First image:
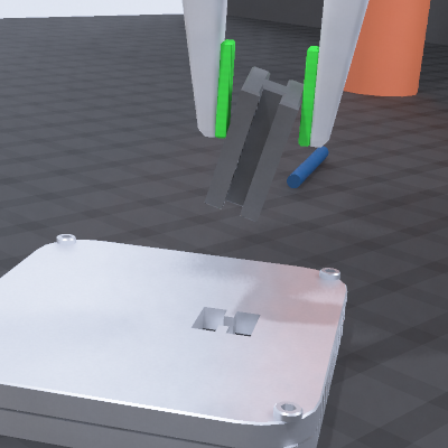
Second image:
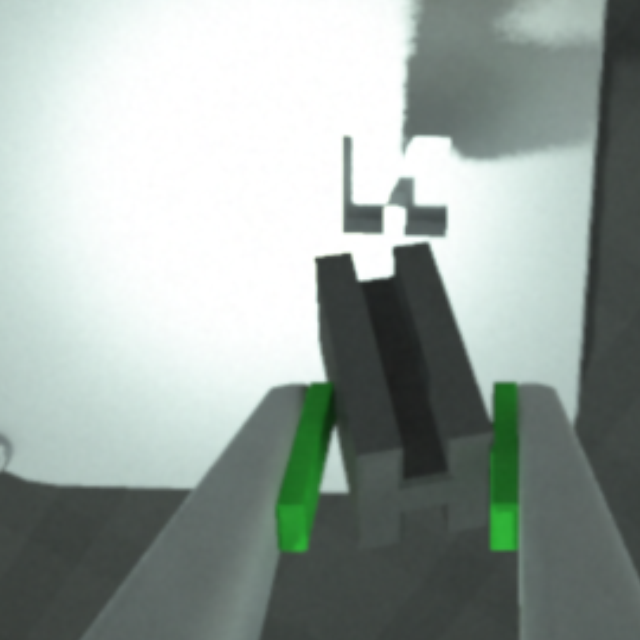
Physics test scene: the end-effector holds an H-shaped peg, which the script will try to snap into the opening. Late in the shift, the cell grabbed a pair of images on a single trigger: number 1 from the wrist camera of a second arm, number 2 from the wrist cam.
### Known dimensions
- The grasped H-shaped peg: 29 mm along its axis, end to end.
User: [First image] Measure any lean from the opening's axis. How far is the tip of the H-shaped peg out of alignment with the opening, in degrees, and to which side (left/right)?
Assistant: 13 degrees, left

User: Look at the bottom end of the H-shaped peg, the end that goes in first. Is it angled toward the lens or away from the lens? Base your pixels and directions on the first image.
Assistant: away

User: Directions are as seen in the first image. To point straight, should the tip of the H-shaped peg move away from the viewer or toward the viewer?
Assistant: toward

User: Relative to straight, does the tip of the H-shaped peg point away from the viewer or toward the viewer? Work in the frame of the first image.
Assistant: away
